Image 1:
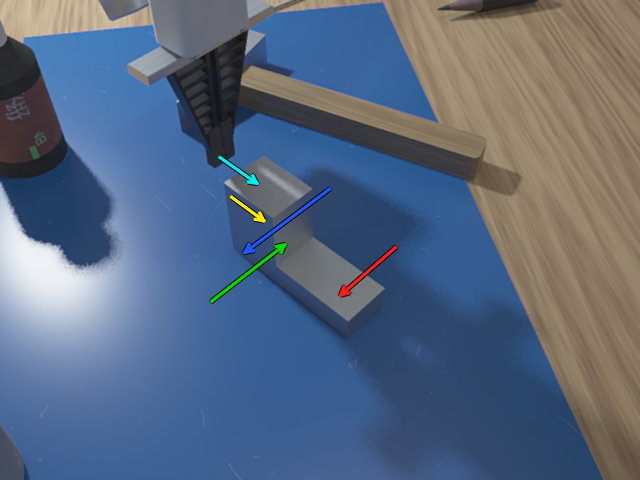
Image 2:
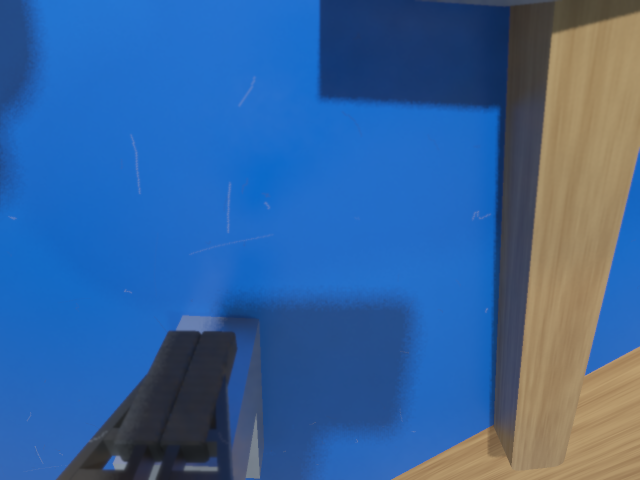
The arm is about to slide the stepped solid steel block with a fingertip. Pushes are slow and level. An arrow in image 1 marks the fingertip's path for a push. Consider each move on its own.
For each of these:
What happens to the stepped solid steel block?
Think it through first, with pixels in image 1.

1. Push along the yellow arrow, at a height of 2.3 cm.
Center of mass: [287, 238]
Path: [231, 196] to [263, 220]
Looking along the push, its line passes 0.1 cm left of the center of mass.
That leaves almost no lever to turn it.
Answer: It slides along with almost no turn.

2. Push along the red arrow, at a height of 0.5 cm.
Center of mass: [287, 238]
Path: [395, 247] to [340, 294]
Looking along the push, its line passes 4.3 cm left of the center of mass.
Pushing on the left turns it clockwise.
Answer: It slides, and turns clockwise by about 25° (seen from above).
